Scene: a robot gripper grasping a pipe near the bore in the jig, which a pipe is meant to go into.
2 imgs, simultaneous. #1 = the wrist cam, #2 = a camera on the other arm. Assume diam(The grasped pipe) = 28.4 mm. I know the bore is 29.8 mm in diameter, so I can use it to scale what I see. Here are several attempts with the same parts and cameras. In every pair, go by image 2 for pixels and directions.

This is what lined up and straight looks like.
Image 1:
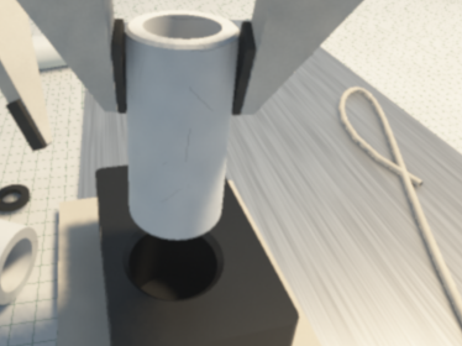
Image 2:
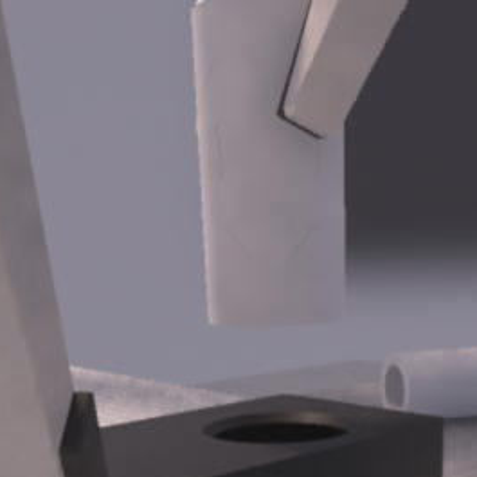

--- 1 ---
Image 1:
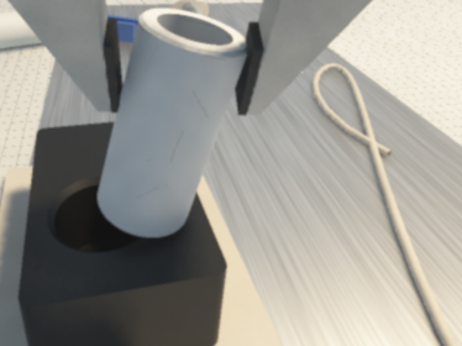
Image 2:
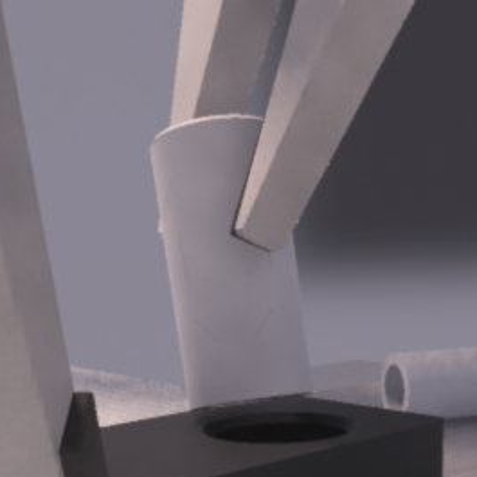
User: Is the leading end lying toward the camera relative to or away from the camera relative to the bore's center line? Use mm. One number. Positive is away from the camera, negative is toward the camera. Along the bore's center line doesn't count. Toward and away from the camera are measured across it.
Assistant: 11.2

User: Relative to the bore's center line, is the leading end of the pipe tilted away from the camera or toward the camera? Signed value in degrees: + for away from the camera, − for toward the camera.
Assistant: -12
